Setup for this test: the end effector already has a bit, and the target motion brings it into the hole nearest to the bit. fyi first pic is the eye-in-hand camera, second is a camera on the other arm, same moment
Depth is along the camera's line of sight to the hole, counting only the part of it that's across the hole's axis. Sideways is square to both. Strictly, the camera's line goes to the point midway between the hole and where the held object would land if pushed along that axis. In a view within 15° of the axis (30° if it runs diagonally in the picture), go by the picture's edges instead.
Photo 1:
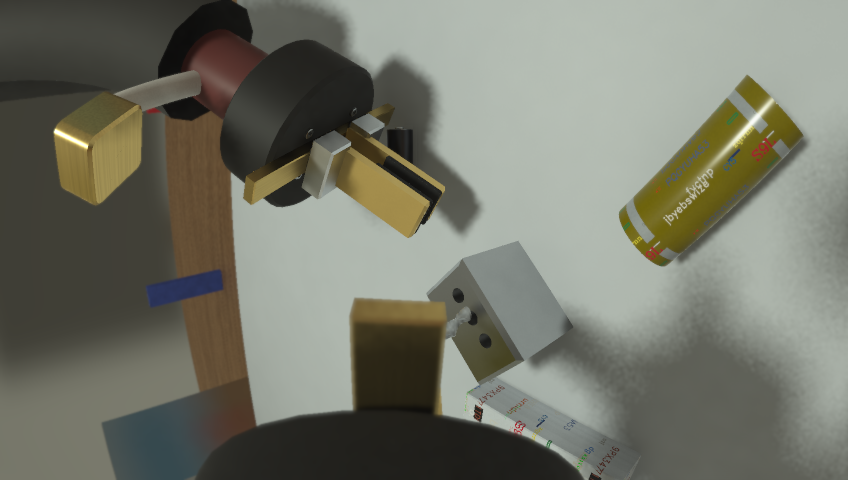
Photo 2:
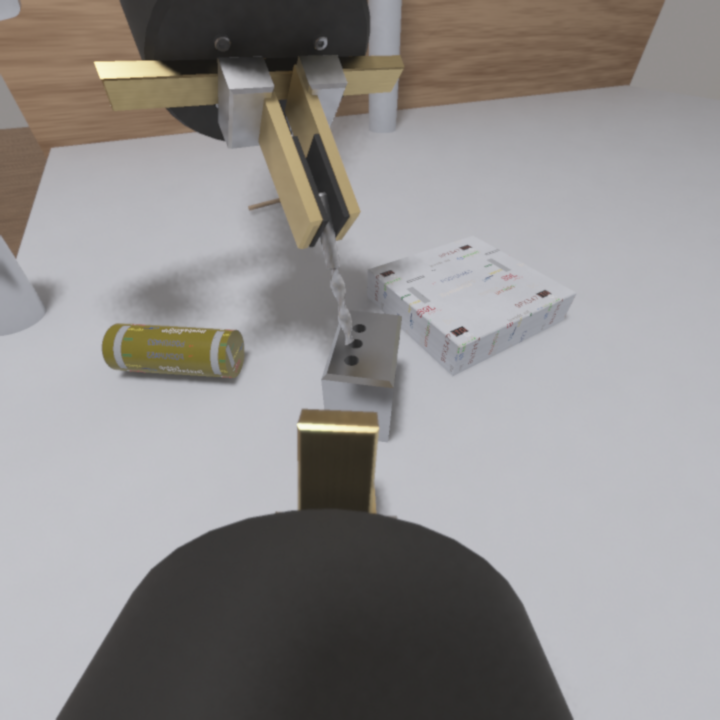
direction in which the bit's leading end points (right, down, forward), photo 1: [0.48, -0.24, 0.84]
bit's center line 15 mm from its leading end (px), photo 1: (451, 328)
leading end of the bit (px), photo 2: (349, 341)
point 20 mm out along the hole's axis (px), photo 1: (435, 334)
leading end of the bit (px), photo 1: (468, 312)
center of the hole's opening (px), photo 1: (471, 318)
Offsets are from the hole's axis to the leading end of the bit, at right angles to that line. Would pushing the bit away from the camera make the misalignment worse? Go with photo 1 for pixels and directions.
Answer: No
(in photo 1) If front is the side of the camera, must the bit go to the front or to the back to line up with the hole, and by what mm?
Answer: To the back, 2.1 mm.
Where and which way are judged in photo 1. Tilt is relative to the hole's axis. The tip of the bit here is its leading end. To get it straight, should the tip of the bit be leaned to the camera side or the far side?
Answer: Lean it 15° to the camera side.
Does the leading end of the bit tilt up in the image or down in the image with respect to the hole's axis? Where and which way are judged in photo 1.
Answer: up
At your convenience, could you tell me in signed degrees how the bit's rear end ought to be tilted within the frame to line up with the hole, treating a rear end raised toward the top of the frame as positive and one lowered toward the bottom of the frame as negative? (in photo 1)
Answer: +11°
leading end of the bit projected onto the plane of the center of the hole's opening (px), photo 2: (349, 346)
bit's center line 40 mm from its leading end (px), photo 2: (329, 248)
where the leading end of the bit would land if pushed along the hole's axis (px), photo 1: (472, 310)
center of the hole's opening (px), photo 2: (355, 343)
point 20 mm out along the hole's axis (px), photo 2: (355, 306)
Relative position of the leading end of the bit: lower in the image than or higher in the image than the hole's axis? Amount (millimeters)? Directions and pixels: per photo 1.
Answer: higher, 2.5 mm
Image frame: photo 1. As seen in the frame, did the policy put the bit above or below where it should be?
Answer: Above
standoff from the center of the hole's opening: 2.6 mm
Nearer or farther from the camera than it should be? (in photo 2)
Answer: nearer
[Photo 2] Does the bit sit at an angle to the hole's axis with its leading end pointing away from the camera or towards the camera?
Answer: towards
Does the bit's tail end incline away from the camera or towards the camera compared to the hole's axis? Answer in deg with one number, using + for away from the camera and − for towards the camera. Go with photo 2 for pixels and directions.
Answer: 16
